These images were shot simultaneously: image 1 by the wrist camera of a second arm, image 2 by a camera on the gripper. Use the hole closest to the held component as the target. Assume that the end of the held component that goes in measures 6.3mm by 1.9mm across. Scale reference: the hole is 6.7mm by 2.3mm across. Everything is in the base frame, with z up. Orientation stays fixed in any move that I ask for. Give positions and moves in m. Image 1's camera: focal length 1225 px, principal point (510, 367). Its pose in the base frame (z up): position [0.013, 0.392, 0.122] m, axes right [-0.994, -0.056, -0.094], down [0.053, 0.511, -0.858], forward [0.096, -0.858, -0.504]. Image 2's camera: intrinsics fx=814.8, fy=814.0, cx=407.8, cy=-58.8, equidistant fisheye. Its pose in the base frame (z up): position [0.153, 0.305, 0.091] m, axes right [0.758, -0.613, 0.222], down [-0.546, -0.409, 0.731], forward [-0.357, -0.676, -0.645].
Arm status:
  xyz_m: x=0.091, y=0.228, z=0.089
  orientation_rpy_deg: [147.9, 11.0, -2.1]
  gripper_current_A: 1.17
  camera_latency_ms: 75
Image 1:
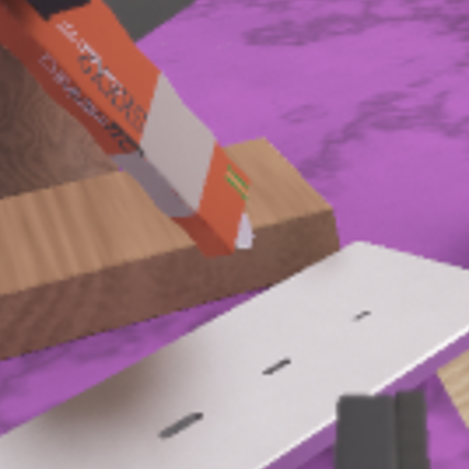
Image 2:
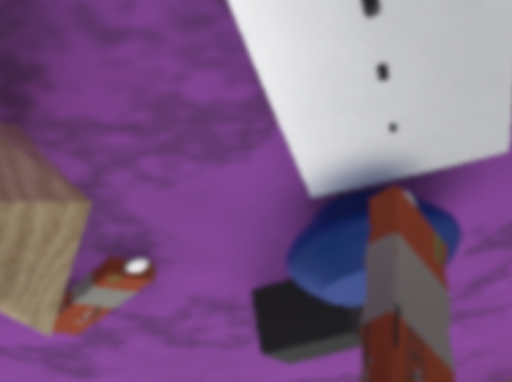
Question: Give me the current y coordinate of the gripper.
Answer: 0.228 m
